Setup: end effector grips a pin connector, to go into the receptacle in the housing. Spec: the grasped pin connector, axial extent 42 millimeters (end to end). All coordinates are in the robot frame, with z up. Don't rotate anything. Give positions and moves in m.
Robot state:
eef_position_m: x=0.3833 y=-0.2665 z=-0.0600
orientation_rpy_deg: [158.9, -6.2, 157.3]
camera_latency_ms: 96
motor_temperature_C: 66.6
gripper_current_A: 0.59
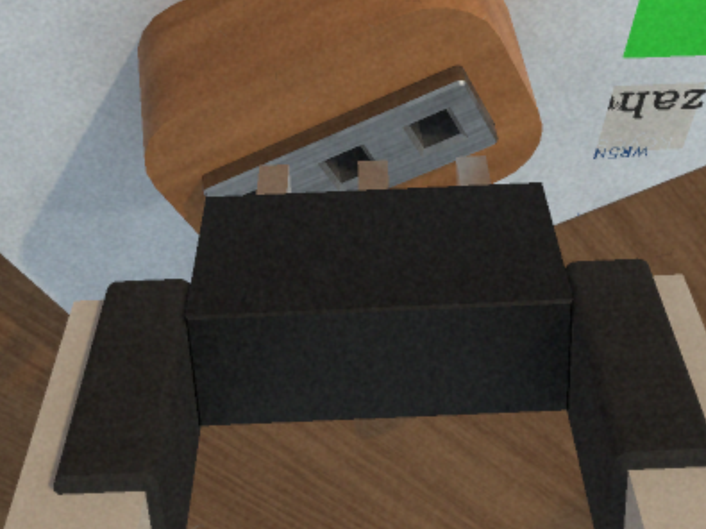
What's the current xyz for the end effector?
x=0.3833 y=-0.2665 z=-0.0600
